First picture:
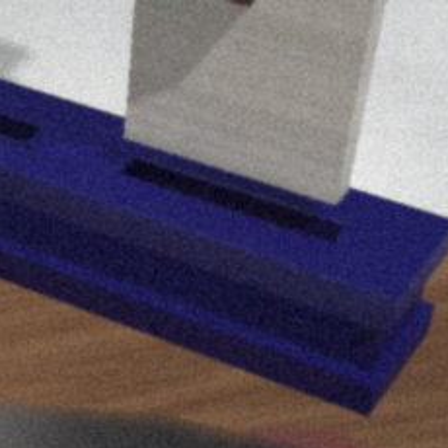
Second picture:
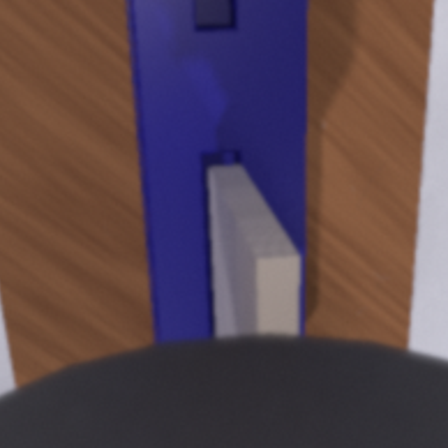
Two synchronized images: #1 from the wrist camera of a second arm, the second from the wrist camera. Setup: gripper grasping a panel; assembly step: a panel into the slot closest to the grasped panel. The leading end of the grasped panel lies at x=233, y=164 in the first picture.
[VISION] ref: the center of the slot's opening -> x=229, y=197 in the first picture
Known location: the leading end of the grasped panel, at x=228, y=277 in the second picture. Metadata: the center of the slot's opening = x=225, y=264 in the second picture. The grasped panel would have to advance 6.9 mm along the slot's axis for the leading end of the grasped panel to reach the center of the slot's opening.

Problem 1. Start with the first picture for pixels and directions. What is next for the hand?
It's lined up and straight, so slide it straight in.

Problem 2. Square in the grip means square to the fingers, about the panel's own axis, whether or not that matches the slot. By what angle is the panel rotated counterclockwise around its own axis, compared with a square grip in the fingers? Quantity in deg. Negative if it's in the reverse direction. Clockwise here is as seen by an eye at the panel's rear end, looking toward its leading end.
1
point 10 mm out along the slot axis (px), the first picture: x=236, y=147
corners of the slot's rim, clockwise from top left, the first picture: x=118, y=171, x=135, y=156, x=346, y=223, x=331, y=241
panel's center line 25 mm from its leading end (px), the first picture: x=251, y=29
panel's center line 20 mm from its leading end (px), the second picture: x=247, y=321
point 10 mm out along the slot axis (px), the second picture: x=233, y=283
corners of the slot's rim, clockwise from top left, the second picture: x=202, y=154, x=239, y=152, x=245, y=360, x=212, y=363
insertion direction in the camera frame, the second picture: [-0.19, -0.47, 0.86]
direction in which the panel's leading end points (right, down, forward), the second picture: [-0.19, -0.47, 0.86]
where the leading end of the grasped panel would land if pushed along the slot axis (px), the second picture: x=223, y=264
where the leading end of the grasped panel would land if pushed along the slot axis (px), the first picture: x=228, y=197
